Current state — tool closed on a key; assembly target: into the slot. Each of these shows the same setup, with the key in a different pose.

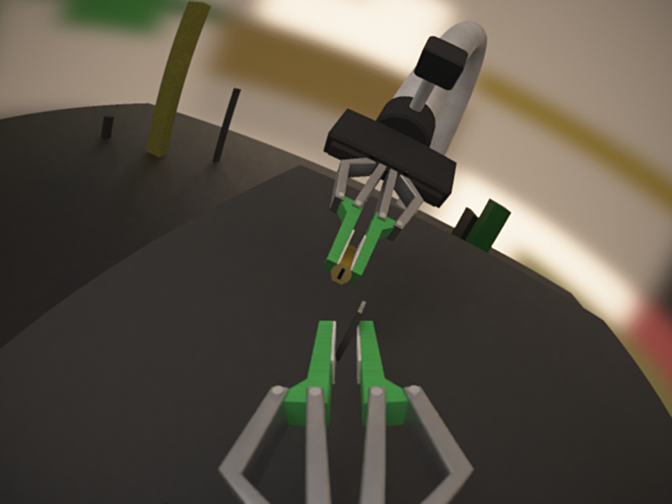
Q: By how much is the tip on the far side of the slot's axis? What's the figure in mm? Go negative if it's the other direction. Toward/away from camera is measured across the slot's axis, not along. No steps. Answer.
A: 13.6
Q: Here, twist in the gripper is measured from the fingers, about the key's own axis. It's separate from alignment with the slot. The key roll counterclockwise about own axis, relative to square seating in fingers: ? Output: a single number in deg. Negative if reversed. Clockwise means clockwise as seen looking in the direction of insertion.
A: -24
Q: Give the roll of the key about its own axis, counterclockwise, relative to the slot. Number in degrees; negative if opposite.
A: 2
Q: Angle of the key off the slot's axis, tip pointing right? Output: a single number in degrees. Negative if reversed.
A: 7
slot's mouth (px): (341, 273)
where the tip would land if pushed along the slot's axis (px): (364, 297)
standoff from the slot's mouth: 8.9 mm

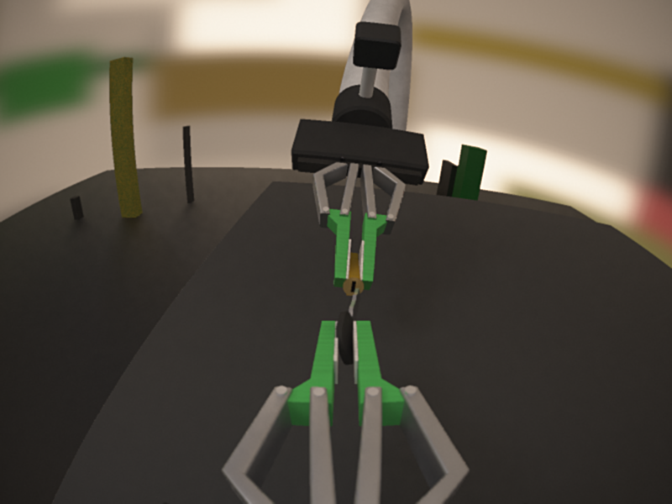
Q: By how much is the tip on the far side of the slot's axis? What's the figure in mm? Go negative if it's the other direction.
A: -1.6
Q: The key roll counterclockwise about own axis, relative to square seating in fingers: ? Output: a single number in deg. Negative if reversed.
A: 15
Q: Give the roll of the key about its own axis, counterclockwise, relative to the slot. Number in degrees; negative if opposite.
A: 22
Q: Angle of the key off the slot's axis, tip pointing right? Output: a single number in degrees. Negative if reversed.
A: 9
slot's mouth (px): (353, 286)
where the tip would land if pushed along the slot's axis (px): (357, 284)
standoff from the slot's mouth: 8.2 mm

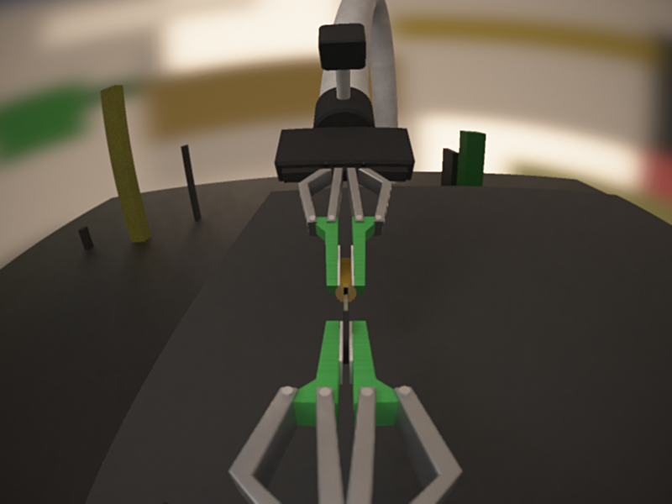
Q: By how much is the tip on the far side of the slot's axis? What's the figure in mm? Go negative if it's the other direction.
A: 0.0
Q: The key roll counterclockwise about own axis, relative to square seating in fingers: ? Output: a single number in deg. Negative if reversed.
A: 0
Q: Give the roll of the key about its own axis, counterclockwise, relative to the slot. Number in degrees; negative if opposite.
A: 0
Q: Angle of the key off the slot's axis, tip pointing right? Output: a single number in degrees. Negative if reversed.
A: 0
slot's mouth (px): (345, 293)
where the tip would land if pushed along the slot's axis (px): (345, 293)
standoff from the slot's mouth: 4.5 mm

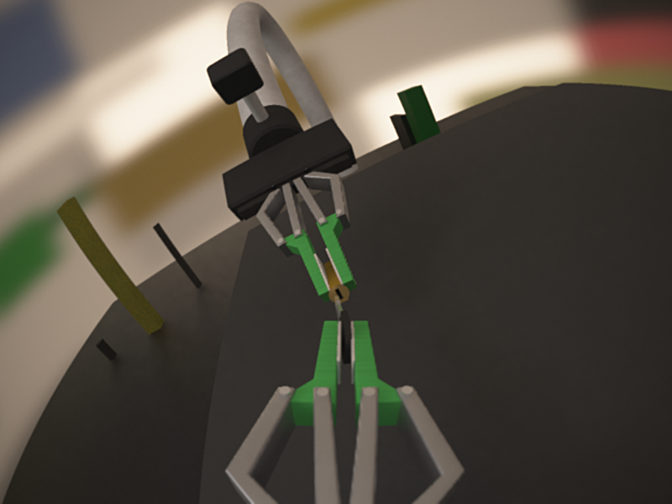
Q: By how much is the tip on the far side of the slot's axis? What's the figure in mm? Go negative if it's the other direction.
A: -1.2
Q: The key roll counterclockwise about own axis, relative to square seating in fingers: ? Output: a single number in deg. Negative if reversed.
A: -2
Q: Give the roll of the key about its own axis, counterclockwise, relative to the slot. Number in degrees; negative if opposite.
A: -26
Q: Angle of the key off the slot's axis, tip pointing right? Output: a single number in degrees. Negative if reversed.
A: 1
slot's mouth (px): (339, 294)
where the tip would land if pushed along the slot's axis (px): (335, 293)
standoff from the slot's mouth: 6.4 mm

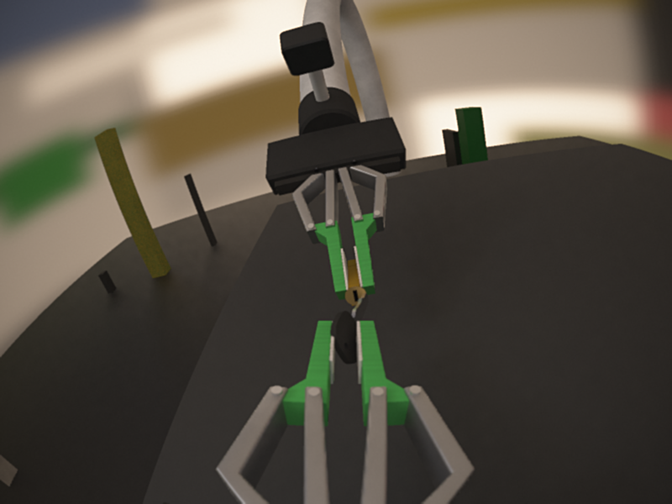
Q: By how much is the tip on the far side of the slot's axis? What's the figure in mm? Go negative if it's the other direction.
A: -0.6
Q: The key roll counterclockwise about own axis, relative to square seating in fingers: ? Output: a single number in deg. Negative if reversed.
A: 26
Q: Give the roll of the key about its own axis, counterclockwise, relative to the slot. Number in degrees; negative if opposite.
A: 15
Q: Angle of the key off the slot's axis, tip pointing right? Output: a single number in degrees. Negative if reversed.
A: 16
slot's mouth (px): (355, 295)
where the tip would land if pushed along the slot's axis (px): (365, 294)
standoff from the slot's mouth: 0.6 mm

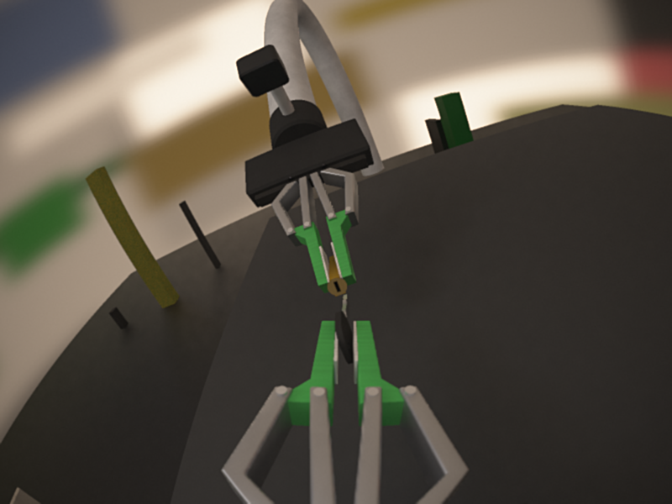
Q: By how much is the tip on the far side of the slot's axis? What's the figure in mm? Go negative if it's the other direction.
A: -1.6
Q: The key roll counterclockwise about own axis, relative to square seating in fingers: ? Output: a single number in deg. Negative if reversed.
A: 18
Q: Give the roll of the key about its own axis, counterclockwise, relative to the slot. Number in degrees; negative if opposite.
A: -1
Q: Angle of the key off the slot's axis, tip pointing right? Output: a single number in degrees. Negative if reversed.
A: 2
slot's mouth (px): (337, 286)
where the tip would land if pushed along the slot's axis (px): (344, 284)
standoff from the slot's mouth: 18.4 mm

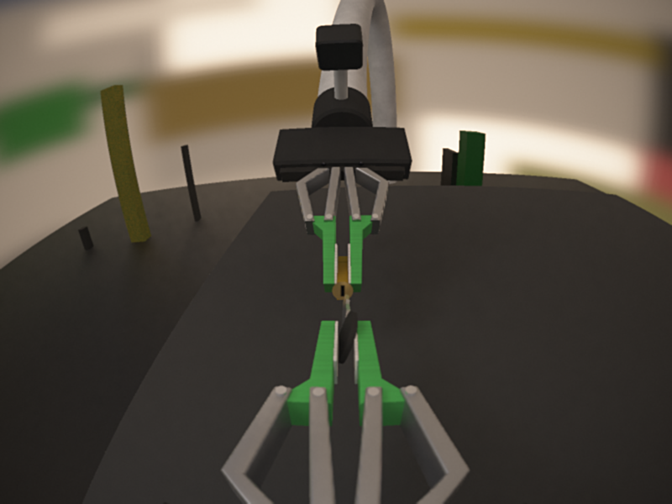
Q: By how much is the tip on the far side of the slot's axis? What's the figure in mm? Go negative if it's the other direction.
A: 0.4
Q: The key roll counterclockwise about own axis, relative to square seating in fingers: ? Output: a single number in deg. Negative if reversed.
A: -19
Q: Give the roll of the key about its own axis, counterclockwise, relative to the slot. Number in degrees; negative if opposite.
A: -19
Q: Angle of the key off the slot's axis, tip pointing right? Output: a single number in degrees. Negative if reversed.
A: 0
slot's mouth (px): (342, 291)
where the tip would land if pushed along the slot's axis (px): (346, 291)
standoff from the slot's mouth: 6.7 mm
